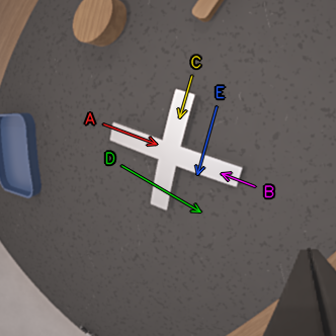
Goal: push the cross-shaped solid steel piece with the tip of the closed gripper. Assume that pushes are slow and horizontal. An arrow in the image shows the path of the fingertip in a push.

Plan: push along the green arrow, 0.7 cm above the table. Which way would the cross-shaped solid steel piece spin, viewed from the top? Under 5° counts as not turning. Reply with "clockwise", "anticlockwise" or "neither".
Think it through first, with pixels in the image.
The push goes from (121, 165) to (200, 211).
In the image, it goes mostly right.
The center of mass is at (171, 151).
The push's line passes below the center of mass.
Pushing right, below the center of mass, turns it counterclockwise.
Answer: anticlockwise
